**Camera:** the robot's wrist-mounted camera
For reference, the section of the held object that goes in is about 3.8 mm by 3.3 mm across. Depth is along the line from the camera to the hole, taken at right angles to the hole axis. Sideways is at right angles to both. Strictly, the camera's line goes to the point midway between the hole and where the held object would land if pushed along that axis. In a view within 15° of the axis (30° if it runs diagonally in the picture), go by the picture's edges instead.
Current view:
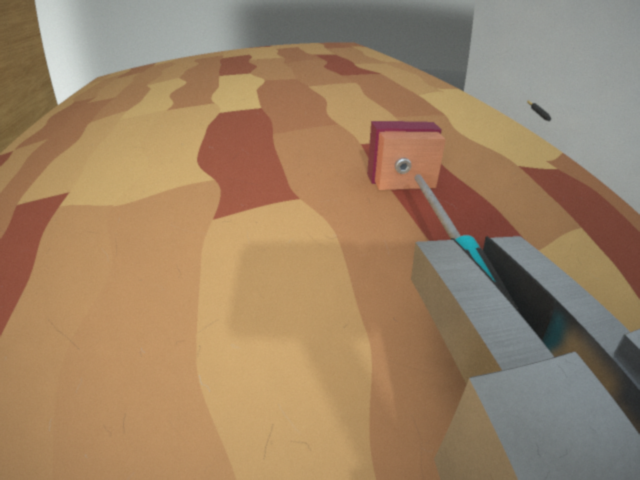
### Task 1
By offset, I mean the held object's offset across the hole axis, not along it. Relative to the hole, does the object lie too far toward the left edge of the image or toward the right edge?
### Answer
It lies too far toward the right edge.
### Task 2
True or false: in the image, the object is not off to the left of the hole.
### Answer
True
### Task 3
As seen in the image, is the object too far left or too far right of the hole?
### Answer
Too far right
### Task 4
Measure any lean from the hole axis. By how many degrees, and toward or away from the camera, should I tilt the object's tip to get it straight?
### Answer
4 degrees, toward the camera.
